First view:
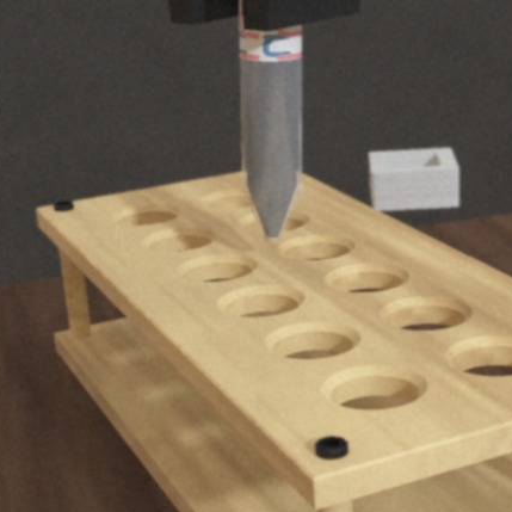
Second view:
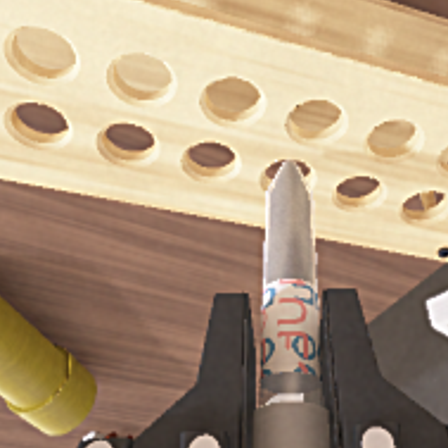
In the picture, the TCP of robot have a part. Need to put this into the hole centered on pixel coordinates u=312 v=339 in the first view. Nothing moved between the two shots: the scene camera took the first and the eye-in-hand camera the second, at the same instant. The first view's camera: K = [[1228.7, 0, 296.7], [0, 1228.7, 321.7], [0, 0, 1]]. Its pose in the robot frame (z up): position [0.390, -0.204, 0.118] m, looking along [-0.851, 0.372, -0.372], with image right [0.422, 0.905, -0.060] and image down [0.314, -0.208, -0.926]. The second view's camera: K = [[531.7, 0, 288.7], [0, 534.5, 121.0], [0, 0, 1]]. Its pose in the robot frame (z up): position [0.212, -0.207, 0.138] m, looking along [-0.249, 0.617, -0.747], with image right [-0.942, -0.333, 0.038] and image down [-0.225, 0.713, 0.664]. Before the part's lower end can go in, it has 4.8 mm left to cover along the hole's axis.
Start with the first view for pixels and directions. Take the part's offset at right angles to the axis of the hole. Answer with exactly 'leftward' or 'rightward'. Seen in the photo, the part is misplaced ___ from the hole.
leftward
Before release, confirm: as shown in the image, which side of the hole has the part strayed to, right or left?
Left
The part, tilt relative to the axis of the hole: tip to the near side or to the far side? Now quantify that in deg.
0°
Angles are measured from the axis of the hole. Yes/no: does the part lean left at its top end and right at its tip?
no
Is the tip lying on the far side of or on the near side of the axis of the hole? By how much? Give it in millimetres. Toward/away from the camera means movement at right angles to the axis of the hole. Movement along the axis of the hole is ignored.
41.3 mm to the far side
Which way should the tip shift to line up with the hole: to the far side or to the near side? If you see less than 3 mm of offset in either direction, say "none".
Near side
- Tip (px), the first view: [272, 239]
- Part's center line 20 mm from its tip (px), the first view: [271, 140]
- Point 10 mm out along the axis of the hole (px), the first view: [309, 284]
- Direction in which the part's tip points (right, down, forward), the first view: [0.00, 0.93, 0.36]
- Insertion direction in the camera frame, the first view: [0.06, 0.93, 0.37]
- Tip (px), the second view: [289, 162]
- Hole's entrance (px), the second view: [142, 81]
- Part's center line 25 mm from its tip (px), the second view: [290, 246]
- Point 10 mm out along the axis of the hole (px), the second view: [134, 108]
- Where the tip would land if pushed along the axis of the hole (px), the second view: [288, 149]
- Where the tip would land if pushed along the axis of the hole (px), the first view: [273, 262]
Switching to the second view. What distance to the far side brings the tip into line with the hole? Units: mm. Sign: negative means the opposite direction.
-18.1
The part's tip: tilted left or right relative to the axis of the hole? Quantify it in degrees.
1° right
